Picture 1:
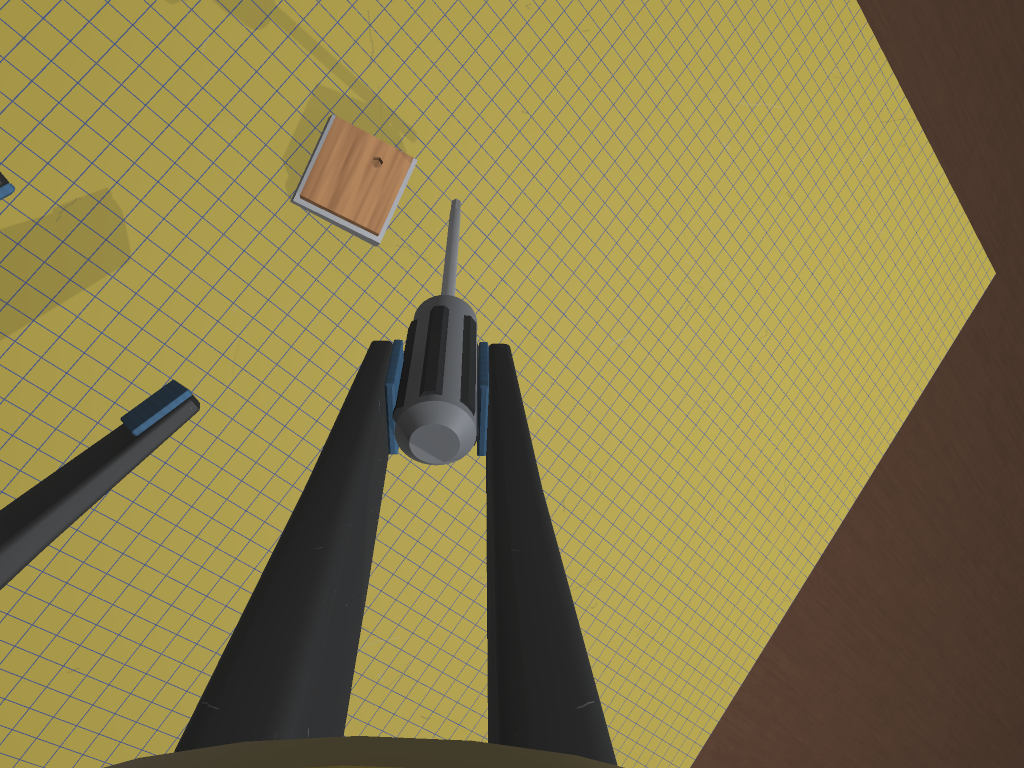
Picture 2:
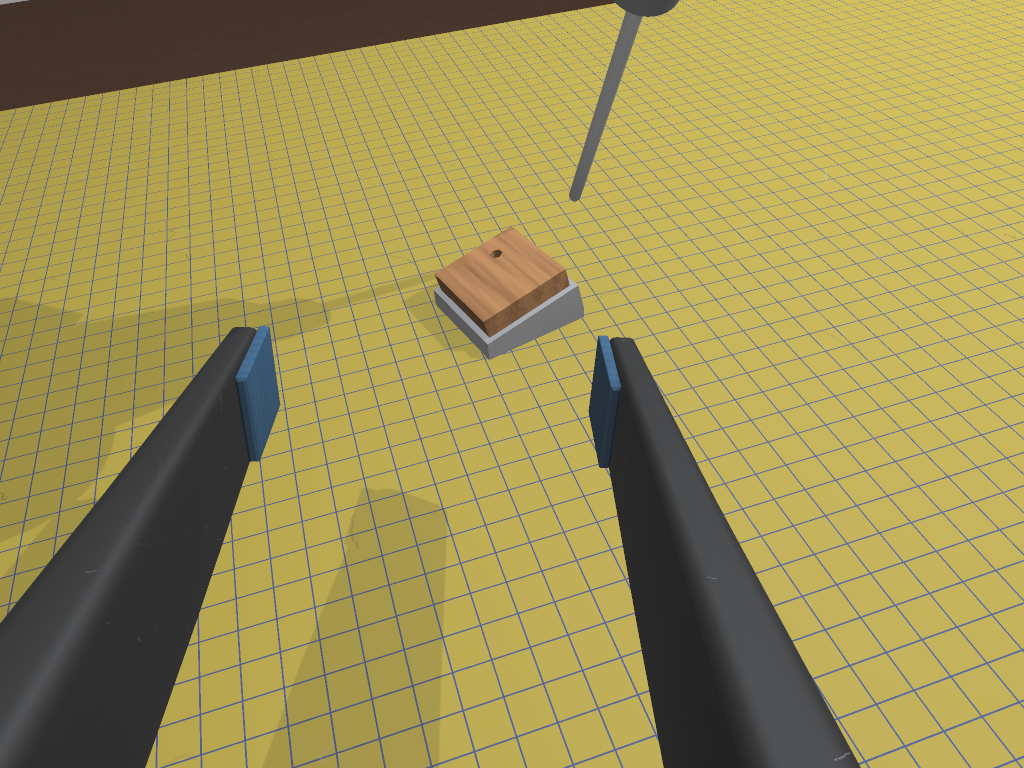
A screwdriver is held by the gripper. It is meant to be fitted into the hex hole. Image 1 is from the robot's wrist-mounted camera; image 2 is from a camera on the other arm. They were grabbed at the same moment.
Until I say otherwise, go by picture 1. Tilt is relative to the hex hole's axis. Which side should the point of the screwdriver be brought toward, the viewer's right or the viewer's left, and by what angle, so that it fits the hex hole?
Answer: The viewer's left, 12°
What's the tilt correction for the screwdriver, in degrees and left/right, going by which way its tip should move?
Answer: 12° left
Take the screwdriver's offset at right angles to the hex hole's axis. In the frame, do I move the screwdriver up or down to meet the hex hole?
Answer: up
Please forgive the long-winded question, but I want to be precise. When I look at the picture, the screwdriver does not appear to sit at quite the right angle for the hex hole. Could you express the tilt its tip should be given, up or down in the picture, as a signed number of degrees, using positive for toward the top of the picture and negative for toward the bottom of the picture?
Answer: -29°
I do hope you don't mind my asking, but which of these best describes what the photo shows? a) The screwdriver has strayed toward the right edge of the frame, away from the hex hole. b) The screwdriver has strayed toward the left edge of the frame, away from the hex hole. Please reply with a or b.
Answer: a
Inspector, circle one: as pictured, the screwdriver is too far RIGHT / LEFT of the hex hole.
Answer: Right
